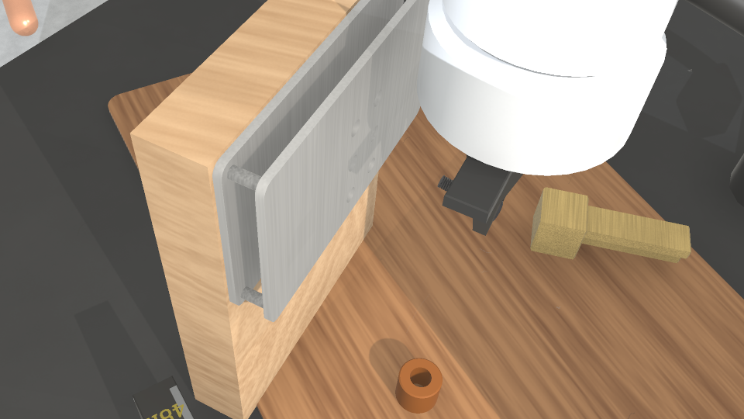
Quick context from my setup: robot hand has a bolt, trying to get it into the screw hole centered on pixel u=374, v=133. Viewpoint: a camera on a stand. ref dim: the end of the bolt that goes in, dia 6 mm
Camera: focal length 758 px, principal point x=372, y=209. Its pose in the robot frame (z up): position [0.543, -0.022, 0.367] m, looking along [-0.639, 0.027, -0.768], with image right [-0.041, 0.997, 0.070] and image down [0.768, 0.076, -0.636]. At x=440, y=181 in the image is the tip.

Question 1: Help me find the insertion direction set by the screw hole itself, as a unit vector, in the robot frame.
[-0.41, -0.91, 0.00]
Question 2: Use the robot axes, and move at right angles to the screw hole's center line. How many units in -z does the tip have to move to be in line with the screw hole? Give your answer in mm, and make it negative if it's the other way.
-13
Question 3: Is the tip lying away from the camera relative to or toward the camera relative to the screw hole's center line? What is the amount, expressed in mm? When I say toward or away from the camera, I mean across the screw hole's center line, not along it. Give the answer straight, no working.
Away, 10 mm
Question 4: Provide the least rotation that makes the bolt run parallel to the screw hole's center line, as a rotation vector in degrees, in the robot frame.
[17, -7, -7]
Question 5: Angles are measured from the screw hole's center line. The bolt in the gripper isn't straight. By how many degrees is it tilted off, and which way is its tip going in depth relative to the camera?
19°, tip toward the camera
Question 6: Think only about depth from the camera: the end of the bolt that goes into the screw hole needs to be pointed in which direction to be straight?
Away from the camera
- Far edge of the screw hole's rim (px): x=376, y=134
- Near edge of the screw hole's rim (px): x=372, y=132
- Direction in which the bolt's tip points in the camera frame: [-0.88, -0.47, -0.09]
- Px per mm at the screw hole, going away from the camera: 0.6
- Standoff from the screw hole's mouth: 32 mm
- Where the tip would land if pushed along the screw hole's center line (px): x=373, y=153
